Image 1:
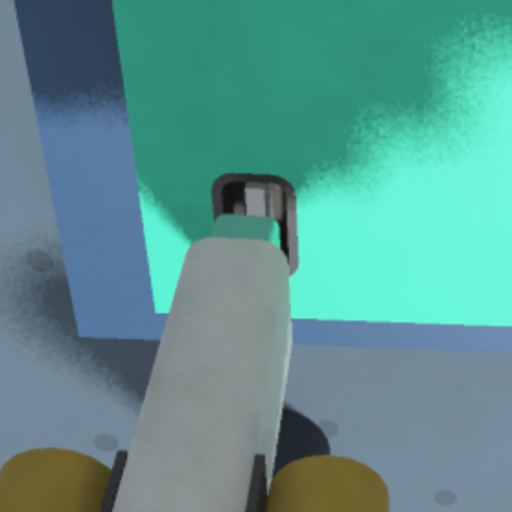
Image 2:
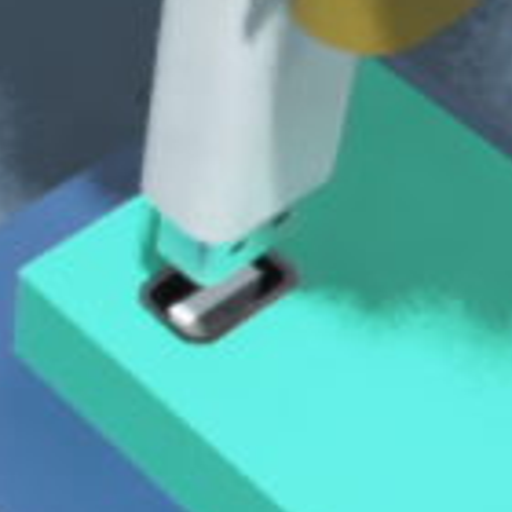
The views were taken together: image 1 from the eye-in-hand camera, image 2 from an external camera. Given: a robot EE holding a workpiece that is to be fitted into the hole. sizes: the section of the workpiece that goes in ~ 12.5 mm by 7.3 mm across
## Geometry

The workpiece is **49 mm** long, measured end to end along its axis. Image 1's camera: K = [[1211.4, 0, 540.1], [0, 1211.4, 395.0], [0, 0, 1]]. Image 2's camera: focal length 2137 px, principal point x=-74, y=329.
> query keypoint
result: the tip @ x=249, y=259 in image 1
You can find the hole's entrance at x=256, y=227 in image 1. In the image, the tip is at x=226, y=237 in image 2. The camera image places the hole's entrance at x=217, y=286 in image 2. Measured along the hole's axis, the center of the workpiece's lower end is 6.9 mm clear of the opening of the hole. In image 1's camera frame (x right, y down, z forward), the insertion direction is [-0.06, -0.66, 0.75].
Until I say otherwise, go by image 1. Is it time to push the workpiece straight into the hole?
Yes. It's lined up and straight, so push it straight in.
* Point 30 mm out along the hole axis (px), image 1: x=222, y=387
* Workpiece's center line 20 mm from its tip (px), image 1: x=226, y=368
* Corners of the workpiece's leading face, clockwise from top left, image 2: x=150, y=246, x=246, y=184, x=301, y=228, x=205, y=292
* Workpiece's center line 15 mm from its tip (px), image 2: x=246, y=123
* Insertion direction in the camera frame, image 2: [-0.01, 0.64, 0.77]
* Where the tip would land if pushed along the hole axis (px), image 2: x=217, y=285
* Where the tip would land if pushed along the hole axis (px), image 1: x=256, y=227
